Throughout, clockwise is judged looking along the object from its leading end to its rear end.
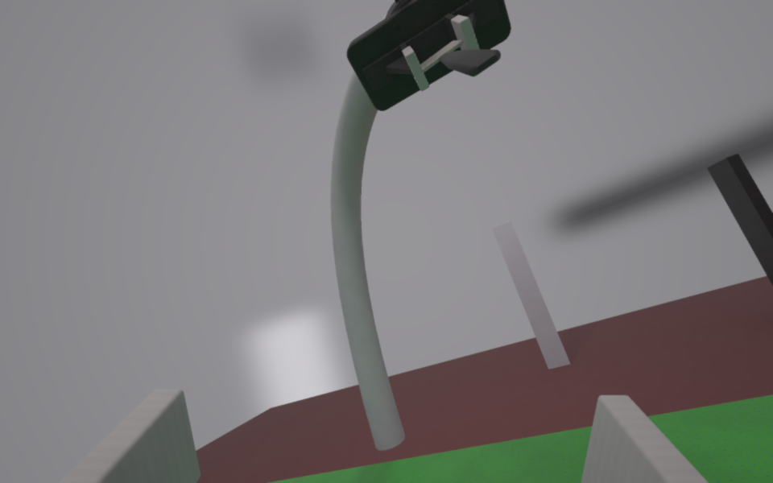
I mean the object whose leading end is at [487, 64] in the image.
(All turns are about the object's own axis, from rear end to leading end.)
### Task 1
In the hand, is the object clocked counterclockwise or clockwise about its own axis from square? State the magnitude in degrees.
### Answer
Counterclockwise, 4.9 degrees
